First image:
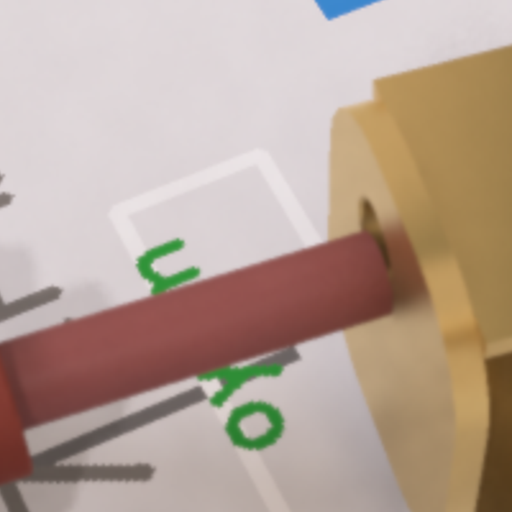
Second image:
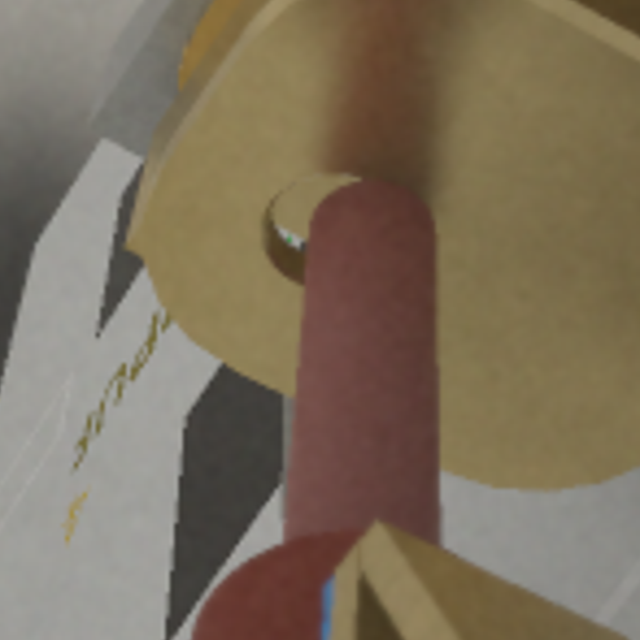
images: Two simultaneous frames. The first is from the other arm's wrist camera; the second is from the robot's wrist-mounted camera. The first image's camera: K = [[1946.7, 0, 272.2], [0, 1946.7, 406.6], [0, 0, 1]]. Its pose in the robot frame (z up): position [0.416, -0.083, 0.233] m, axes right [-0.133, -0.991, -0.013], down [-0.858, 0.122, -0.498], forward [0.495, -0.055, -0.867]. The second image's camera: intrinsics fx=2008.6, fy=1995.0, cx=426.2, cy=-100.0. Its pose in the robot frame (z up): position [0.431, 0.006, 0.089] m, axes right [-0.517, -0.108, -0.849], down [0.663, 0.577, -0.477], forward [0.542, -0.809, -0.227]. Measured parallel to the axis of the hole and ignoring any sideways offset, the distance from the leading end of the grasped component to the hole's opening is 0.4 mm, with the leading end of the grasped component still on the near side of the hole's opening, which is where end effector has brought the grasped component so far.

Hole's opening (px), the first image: [375, 246]
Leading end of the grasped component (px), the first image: [377, 272]
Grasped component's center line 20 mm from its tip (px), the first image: [215, 323]
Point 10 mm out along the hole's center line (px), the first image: [293, 267]
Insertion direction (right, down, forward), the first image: [0.95, -0.26, 0.14]
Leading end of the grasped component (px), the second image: [372, 233]
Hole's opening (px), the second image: [334, 234]
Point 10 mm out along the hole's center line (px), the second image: [326, 312]
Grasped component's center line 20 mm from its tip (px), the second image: [367, 391]
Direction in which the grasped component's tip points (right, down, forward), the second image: [0.00, -0.42, 0.91]
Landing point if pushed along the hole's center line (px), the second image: [372, 230]
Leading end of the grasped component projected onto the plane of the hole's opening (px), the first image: [380, 271]

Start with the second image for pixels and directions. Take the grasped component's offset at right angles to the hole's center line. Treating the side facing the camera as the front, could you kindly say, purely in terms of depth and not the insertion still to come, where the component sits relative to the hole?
In front of it

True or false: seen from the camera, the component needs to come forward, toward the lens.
False

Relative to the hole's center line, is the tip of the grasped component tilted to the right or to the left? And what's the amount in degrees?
Left, 1.2°

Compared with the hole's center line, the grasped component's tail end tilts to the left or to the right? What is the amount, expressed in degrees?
Right, 1.2°

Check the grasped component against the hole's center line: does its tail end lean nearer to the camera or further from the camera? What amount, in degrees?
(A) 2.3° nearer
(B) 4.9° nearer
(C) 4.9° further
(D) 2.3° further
A

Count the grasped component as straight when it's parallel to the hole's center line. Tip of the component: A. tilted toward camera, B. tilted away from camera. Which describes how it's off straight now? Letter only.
B

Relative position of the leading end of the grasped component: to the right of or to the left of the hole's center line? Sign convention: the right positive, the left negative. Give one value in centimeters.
0.31

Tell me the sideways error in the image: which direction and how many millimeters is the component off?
Right, 3.1 mm

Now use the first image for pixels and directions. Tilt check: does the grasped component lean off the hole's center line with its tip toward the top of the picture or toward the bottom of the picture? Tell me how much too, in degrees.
Up, 2.2°

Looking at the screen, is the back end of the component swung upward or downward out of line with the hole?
downward

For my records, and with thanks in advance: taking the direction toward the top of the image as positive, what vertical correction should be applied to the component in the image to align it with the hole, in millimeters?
+3.1 mm
